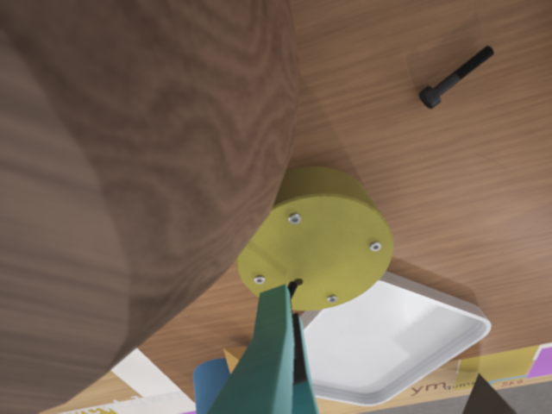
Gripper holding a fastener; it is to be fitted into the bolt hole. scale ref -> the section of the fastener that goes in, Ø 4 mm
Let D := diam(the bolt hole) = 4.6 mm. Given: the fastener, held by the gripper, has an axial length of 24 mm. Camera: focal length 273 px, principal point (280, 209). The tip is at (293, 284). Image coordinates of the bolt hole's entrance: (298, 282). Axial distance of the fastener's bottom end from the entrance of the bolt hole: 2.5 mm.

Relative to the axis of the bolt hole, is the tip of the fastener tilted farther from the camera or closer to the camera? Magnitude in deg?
Hard to tell from this view: probably between 3 deg closer and 28 deg farther. A closer look or another angle would help.
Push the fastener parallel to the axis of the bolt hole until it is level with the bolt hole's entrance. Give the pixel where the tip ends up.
(292, 280)
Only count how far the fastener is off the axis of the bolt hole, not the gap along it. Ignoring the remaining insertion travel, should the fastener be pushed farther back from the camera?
Yes.
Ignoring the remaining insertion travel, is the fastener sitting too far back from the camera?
No.
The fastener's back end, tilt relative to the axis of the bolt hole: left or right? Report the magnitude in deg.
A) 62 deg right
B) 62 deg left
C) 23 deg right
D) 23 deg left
D
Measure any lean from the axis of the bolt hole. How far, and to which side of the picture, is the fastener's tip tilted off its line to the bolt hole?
23° to the right
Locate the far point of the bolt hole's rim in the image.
(298, 285)
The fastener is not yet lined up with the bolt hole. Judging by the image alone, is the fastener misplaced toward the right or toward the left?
Toward the left
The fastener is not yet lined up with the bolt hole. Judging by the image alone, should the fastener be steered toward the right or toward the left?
Toward the right
